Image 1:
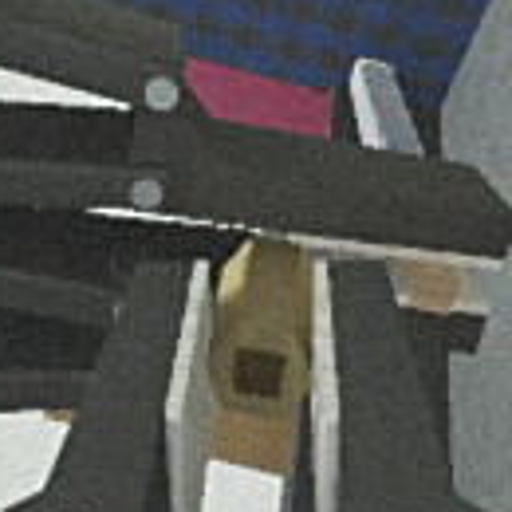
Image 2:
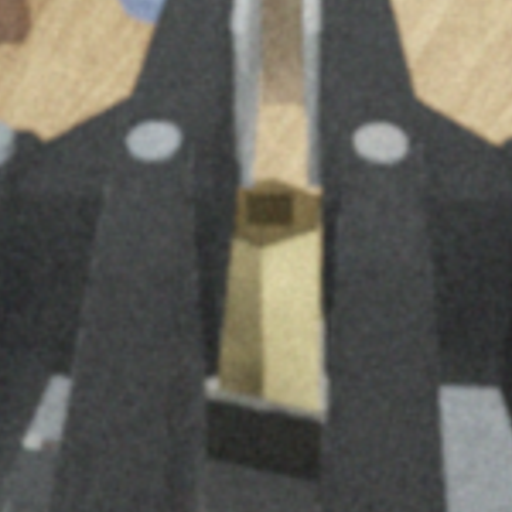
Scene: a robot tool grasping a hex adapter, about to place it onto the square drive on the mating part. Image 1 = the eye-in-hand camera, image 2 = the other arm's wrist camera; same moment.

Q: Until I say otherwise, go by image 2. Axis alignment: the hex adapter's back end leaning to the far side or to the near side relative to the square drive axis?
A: near side

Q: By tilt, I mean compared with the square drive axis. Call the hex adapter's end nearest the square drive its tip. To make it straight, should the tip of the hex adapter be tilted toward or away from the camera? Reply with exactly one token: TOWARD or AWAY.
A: TOWARD

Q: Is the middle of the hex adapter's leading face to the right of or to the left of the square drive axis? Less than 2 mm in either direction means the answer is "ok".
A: left

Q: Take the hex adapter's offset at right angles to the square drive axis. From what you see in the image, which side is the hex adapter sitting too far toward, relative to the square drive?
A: The left

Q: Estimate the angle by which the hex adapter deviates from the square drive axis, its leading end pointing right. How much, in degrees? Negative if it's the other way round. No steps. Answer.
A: 0

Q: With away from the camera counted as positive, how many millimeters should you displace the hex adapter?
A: 26 mm

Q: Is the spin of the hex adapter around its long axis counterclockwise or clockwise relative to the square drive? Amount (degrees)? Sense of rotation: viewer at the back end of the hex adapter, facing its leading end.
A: 3 deg counterclockwise

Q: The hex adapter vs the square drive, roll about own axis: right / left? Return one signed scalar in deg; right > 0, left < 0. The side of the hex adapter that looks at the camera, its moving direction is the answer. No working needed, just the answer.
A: -3
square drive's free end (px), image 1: [435, 292]
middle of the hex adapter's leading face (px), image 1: [270, 275]
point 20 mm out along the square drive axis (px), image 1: [455, 357]
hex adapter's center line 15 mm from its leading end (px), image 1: [265, 320]
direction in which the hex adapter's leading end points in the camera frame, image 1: [0.09, -0.40, 0.91]
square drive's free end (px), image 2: [284, 94]
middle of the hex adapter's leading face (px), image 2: [266, 208]
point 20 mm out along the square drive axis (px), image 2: [286, 207]
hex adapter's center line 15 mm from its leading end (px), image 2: [268, 312]
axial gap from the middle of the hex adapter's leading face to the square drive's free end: 1 mm
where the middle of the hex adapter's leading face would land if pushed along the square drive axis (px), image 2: [266, 200]
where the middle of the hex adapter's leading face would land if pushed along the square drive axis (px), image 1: [271, 272]
